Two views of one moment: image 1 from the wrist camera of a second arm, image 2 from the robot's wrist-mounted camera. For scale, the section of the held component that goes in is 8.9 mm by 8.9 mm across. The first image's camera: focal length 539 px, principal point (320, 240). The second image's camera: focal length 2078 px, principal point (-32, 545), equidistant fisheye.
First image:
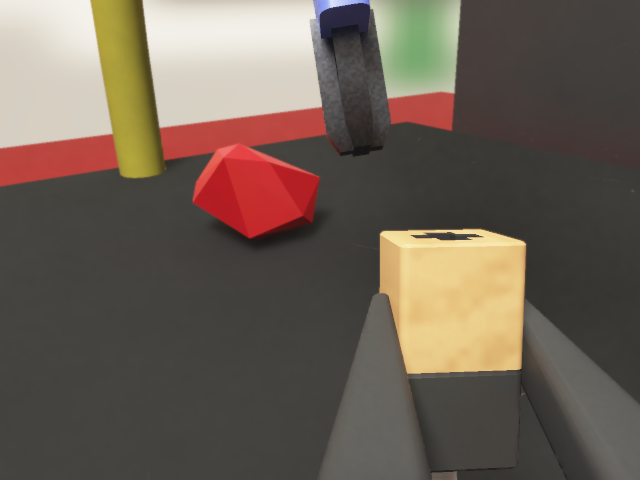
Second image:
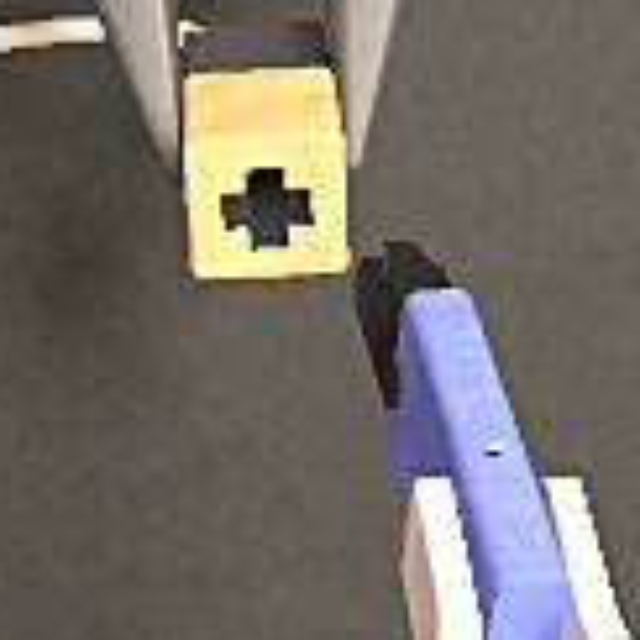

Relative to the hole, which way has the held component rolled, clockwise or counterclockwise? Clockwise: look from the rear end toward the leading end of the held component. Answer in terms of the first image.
clockwise
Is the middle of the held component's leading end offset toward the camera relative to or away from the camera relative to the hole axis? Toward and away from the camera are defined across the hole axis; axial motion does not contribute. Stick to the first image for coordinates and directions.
toward
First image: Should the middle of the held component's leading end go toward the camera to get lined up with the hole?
no
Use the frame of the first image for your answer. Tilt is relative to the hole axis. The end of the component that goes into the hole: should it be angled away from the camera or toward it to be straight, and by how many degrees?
Away from the camera, 9°
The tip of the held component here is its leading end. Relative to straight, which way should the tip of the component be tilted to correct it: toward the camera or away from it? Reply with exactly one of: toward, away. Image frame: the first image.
away
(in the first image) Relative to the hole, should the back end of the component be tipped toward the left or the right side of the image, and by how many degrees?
Toward the right side, 9 degrees
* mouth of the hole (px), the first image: (446, 236)
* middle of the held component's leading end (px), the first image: (361, 150)
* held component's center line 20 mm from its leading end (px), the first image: (340, 13)
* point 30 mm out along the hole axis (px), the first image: (450, 16)
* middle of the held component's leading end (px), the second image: (391, 264)
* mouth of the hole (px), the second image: (267, 209)
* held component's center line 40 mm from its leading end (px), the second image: (485, 558)
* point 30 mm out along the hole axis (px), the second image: (278, 359)
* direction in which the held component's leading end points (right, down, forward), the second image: [-0.06, -0.73, 0.68]
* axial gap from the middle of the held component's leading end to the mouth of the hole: 12.1 mm
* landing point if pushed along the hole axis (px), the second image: (382, 208)
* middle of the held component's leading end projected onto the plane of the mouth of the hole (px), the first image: (361, 237)
